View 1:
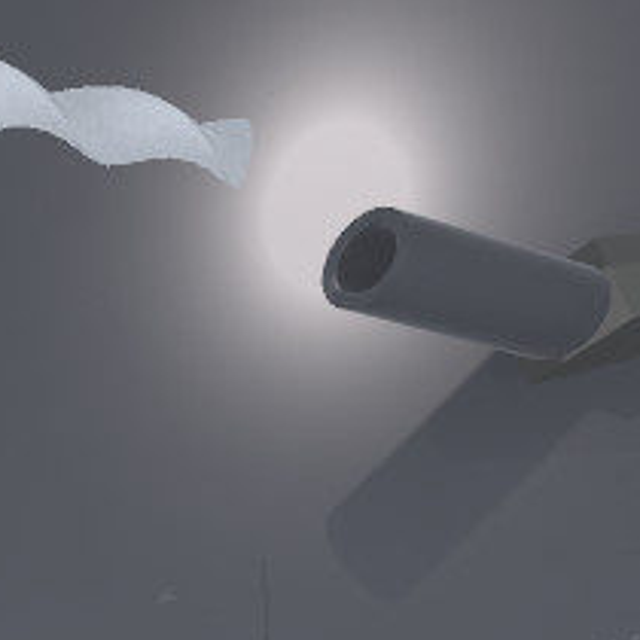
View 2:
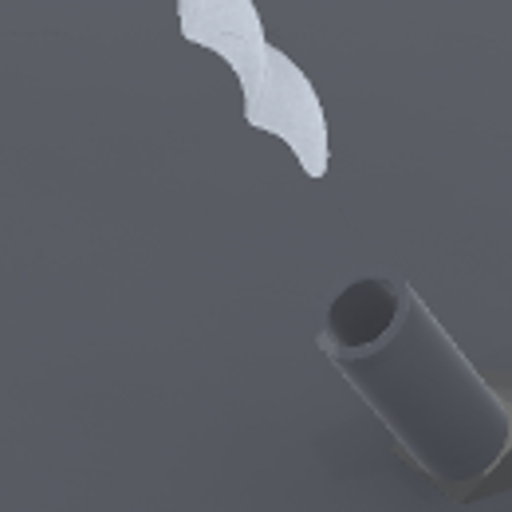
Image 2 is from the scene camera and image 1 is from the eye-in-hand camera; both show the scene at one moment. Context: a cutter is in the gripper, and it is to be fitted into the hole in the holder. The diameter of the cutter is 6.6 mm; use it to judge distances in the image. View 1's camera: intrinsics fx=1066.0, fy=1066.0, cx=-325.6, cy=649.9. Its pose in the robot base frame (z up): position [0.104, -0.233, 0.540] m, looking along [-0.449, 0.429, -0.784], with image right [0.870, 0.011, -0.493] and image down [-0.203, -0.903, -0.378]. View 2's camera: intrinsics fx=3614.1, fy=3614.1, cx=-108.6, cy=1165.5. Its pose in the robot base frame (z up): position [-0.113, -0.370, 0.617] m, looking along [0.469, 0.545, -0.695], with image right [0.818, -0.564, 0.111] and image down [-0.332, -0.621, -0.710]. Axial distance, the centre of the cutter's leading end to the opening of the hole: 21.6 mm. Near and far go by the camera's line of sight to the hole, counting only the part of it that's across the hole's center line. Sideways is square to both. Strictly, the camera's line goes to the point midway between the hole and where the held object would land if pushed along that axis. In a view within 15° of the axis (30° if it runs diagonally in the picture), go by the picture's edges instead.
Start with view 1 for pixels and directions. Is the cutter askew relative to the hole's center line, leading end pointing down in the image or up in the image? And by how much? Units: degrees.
up, 3°

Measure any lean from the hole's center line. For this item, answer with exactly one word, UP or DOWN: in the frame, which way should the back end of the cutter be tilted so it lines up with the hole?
UP

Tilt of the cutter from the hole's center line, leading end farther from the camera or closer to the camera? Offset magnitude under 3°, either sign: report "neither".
farther

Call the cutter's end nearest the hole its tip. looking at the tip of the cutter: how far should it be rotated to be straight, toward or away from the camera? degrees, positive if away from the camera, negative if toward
-5°

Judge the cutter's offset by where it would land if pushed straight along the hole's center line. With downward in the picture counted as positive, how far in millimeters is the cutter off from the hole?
-6.0 mm

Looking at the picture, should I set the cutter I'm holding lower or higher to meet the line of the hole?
lower

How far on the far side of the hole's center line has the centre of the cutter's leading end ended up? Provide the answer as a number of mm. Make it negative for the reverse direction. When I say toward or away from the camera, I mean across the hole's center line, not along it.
-2.5

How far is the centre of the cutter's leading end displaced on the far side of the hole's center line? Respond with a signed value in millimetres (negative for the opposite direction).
-2.5
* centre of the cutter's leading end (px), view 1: (239, 153)
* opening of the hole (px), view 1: (363, 258)
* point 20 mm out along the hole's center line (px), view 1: (209, 215)
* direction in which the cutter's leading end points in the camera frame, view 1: [0.96, 0.04, 0.29]
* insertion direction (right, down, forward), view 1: [0.96, 0.13, 0.25]
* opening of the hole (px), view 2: (360, 311)
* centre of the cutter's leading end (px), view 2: (311, 148)
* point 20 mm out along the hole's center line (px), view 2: (281, 213)
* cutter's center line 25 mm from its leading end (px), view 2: (219, 20)
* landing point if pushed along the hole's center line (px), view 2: (396, 257)
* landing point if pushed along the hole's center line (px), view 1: (412, 205)

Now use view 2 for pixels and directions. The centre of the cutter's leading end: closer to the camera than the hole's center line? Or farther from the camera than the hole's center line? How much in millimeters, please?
farther, 2.4 mm

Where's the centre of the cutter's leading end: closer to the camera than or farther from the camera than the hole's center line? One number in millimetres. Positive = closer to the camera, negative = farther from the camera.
-2.4

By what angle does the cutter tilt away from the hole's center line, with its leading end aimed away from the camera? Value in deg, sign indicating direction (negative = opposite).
6

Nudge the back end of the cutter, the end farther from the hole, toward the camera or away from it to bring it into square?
Away from it
